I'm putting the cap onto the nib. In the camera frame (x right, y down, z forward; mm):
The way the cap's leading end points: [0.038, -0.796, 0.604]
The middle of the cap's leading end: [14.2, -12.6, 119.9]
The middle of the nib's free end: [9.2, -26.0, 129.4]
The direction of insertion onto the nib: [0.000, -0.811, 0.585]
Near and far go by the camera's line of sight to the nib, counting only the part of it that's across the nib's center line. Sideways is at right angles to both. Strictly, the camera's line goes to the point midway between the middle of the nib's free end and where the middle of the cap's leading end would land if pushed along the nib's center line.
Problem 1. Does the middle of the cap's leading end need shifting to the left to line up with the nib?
yes

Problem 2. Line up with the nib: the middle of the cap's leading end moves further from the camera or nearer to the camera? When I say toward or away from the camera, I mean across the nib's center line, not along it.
nearer

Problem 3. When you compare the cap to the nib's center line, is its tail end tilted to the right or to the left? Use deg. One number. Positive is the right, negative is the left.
-2

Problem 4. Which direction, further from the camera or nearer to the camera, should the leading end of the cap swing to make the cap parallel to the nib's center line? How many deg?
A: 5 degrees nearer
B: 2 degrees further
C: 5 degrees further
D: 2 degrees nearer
D
